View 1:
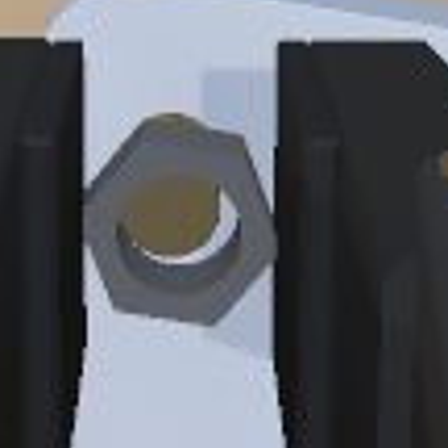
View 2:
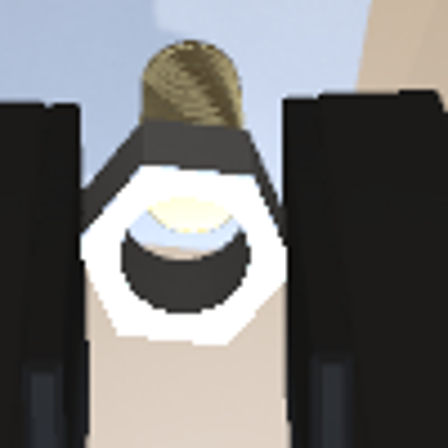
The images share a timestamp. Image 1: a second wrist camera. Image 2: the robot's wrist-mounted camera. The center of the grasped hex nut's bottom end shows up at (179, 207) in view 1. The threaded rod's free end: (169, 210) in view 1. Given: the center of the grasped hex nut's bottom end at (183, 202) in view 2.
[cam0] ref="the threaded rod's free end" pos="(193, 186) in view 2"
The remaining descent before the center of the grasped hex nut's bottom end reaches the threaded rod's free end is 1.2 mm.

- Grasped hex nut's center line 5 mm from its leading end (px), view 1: (178, 227)
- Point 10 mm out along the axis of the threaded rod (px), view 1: (168, 252)
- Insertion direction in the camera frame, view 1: [0.03, -0.26, 0.97]
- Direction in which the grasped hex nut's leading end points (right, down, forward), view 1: [0.03, -0.26, 0.97]
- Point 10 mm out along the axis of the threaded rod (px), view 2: (196, 265)
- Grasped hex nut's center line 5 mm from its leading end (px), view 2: (184, 241)
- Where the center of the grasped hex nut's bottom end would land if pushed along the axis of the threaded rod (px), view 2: (183, 194)
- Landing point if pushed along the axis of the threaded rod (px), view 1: (179, 202)
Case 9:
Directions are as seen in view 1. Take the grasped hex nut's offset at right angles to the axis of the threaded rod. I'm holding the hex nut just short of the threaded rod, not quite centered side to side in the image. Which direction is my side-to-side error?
Rightward.
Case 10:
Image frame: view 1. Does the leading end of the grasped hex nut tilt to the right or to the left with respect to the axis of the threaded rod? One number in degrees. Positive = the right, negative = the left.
0
